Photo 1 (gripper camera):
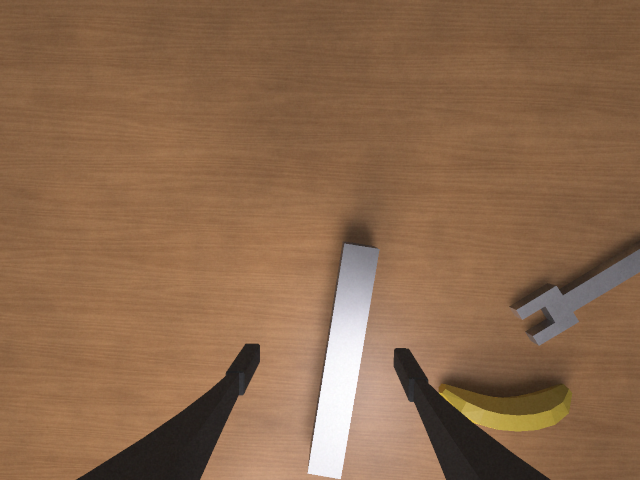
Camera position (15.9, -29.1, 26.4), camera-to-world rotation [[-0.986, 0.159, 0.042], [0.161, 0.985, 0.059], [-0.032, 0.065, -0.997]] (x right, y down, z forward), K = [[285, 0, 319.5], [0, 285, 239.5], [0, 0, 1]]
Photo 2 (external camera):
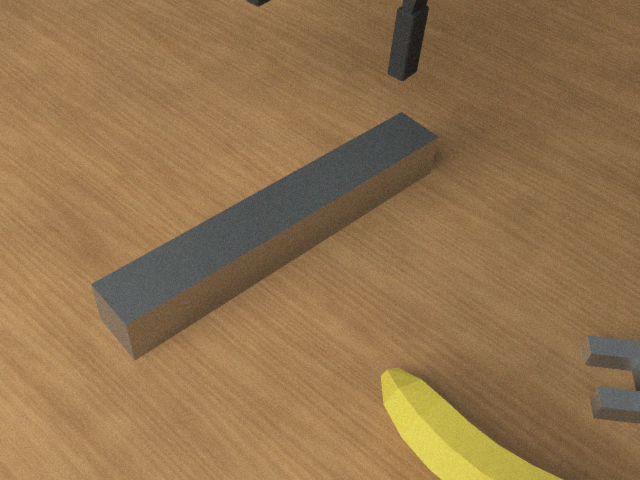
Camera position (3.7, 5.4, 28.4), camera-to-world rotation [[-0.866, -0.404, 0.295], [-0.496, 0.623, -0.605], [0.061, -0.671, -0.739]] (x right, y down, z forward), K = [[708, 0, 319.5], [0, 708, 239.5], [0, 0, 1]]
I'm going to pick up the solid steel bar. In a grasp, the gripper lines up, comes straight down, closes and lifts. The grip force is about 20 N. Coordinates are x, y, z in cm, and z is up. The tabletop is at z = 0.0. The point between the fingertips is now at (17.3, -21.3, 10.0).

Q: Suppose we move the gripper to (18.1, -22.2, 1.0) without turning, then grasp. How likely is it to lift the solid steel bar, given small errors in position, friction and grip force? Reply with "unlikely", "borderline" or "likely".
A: unlikely

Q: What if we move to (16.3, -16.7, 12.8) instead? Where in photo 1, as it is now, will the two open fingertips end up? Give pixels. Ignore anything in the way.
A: (283, 464) and (441, 471)

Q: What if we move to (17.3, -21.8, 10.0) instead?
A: (258, 345) and (392, 349)

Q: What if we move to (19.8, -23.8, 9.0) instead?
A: (218, 314) and (344, 318)

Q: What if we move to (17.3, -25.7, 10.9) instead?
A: (242, 285) and (385, 289)
